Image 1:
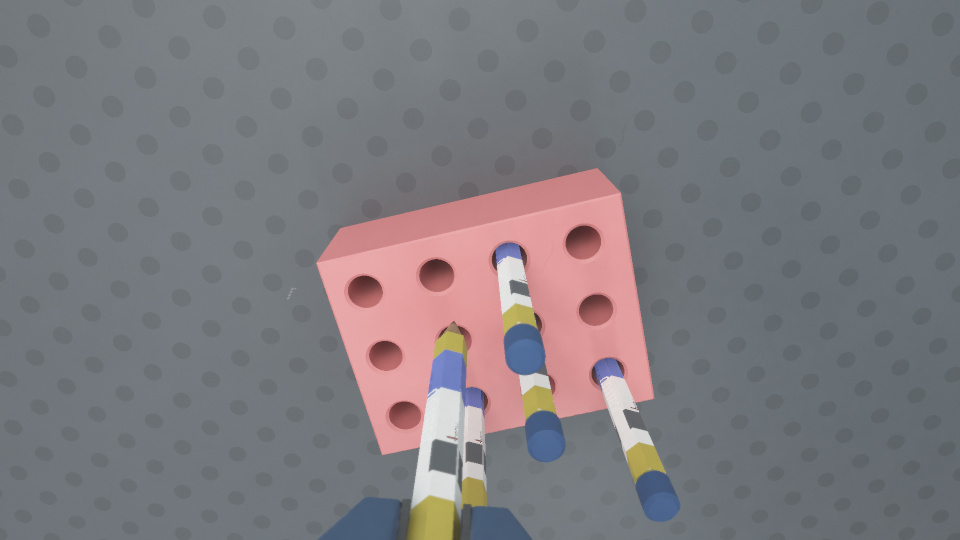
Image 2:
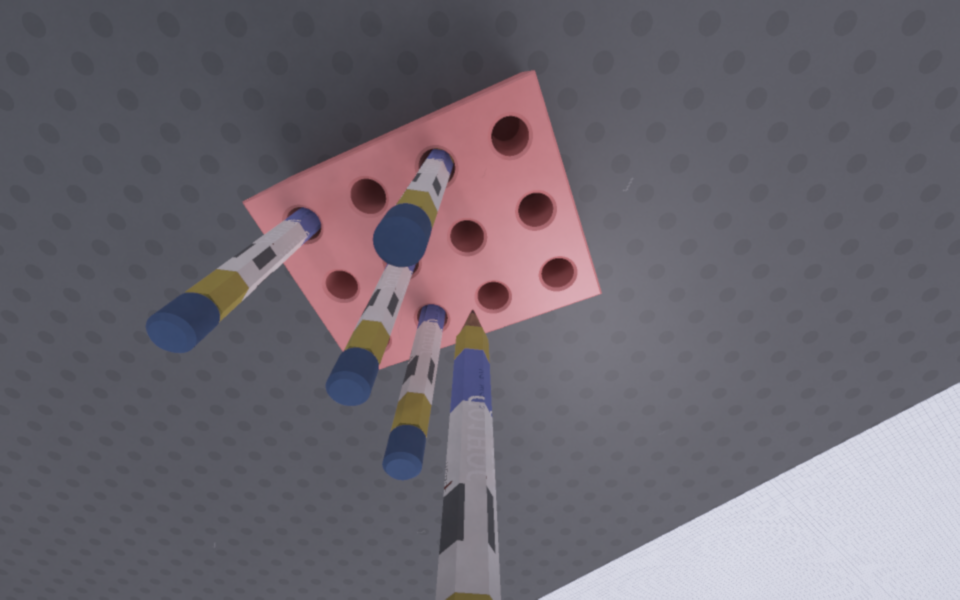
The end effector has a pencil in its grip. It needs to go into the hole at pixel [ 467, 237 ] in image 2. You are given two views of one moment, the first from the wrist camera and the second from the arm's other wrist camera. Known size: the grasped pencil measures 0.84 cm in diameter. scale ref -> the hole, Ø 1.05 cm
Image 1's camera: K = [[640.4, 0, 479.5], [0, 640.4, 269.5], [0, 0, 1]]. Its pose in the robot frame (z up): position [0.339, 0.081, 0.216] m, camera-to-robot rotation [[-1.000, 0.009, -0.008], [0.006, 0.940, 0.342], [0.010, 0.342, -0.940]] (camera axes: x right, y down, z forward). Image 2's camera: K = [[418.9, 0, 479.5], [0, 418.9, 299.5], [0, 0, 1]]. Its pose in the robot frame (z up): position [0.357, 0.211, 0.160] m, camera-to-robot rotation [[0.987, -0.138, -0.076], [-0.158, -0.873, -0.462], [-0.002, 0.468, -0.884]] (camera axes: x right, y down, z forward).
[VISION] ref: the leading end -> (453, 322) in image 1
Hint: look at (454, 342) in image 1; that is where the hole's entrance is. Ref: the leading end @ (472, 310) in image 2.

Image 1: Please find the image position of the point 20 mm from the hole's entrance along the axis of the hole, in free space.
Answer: (452, 374)

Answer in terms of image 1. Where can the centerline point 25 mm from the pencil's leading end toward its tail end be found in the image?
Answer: (449, 366)

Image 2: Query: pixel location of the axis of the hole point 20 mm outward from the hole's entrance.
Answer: (464, 262)

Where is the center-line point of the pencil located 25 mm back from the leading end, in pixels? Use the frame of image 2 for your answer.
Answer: (471, 364)

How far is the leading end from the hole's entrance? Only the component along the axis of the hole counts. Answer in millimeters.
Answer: 18.7 mm

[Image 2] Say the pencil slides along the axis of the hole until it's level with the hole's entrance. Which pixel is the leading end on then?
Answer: (473, 282)

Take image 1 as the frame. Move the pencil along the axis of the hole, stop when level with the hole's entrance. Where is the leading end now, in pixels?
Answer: (455, 296)

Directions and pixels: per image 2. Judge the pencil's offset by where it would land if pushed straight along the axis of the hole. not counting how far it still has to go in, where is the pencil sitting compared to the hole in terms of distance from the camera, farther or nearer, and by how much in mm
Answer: farther, 15.1 mm

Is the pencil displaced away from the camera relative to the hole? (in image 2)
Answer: Yes

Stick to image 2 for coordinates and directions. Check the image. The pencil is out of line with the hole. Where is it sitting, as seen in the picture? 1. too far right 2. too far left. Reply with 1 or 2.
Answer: 1

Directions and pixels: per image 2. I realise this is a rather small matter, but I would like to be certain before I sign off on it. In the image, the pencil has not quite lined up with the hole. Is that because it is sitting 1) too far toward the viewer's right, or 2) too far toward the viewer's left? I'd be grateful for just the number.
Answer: 1

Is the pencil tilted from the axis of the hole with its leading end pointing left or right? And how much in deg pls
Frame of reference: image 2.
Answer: 1° left
